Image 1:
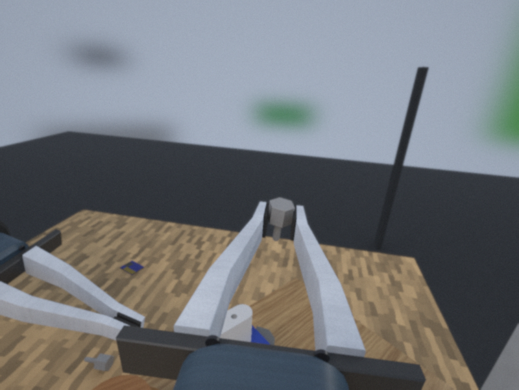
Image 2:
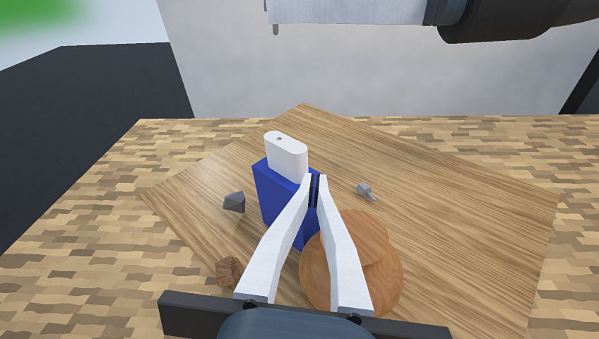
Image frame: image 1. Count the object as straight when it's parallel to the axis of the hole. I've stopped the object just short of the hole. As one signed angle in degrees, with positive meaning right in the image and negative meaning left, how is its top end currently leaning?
4.2°
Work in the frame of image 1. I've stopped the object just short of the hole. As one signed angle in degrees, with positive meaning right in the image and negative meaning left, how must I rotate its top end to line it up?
-4.2°
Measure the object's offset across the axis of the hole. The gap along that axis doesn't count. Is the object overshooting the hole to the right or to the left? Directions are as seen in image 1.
right
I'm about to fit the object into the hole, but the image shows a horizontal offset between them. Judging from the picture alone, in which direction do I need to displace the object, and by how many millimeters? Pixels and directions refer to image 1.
Left, 29.3 mm.
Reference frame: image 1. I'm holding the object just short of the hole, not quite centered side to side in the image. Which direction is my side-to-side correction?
Leftward.
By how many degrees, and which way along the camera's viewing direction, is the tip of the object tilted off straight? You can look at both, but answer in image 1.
5.1° away from the camera
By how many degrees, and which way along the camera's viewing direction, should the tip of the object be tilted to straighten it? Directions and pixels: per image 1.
5.1° toward the camera
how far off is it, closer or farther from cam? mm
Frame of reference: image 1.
closer, 7.2 mm
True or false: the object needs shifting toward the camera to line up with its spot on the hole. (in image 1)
False
